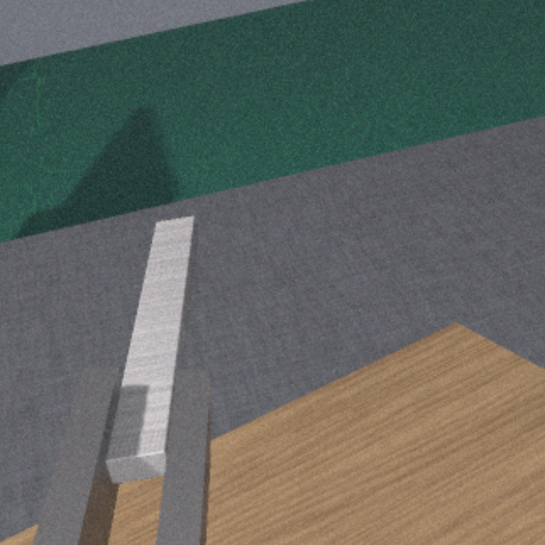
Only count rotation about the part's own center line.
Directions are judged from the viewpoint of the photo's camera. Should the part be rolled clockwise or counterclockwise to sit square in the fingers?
clockwise
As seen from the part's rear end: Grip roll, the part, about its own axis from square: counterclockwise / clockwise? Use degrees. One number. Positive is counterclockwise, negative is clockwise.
+13
